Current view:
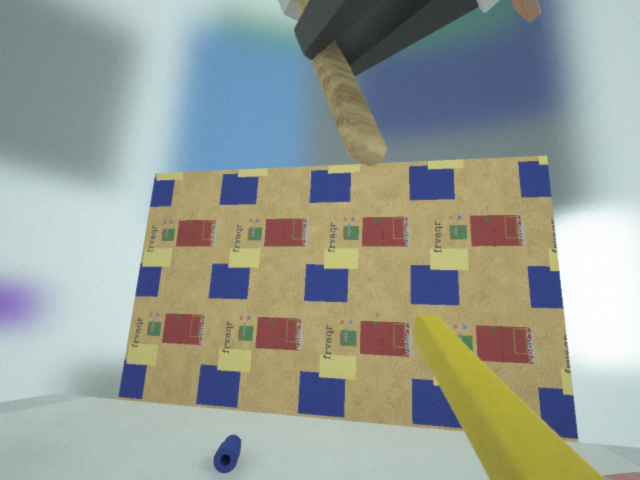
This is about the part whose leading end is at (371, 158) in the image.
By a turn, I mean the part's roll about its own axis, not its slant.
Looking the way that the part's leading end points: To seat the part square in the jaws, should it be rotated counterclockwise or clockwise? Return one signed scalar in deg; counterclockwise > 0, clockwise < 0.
16
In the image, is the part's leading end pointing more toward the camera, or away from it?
toward
